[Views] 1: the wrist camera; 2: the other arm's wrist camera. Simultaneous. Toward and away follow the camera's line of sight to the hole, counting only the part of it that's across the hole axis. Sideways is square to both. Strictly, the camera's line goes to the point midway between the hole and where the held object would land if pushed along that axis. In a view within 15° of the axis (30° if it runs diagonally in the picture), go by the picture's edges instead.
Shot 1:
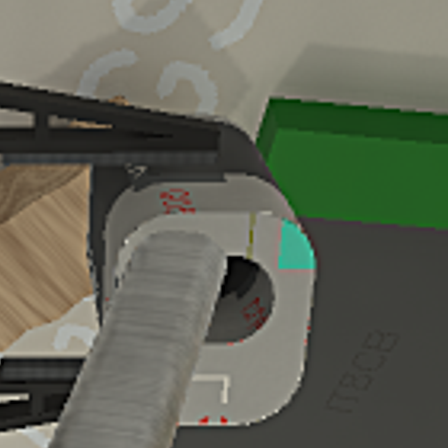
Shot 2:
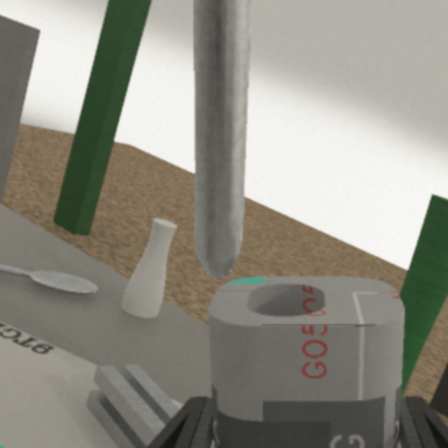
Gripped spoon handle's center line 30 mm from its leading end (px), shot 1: (138, 369)

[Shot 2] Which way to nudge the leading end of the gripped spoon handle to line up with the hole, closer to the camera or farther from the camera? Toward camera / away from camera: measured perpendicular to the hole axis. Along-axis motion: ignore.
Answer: Farther

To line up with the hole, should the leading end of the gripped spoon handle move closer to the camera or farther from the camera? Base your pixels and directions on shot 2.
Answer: Farther
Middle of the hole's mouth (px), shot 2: (286, 298)
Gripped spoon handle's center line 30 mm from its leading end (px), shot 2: (222, 53)

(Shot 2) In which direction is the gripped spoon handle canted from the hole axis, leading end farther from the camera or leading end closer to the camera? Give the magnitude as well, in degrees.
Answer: Farther, 16°

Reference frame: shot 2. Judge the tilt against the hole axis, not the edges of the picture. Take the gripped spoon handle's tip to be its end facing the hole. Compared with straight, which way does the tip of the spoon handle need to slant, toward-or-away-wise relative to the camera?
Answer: Toward the camera
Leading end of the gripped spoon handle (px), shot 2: (219, 265)
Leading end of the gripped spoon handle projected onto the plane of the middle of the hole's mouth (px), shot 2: (221, 307)
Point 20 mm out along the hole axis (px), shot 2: (285, 169)
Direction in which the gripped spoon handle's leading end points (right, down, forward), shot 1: [0.26, -0.56, 0.79]

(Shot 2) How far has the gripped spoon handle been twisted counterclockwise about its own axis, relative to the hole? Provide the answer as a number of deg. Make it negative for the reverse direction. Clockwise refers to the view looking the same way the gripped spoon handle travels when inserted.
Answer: 0

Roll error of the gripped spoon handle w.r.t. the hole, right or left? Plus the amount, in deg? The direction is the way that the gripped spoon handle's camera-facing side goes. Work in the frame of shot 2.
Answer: 0°
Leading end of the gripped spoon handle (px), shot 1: (185, 245)

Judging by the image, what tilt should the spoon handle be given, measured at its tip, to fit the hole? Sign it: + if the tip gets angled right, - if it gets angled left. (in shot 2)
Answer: 4°
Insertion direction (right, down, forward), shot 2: [0.00, 0.96, 0.27]
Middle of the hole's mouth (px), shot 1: (208, 300)
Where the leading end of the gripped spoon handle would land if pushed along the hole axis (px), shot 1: (178, 227)
